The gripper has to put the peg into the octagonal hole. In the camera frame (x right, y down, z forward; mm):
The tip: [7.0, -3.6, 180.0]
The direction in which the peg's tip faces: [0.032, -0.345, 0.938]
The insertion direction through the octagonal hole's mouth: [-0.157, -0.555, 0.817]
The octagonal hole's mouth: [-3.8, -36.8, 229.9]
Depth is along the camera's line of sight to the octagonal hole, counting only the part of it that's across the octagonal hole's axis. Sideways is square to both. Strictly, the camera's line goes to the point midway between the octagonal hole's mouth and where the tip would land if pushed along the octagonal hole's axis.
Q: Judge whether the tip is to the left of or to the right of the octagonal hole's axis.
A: Right

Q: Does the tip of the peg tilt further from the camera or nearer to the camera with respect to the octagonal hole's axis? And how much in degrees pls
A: Further, 17 degrees

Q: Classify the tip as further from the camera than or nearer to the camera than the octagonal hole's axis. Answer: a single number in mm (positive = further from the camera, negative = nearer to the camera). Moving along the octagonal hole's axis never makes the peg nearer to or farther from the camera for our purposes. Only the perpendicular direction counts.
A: -0.2

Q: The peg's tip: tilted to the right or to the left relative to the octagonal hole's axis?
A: Right
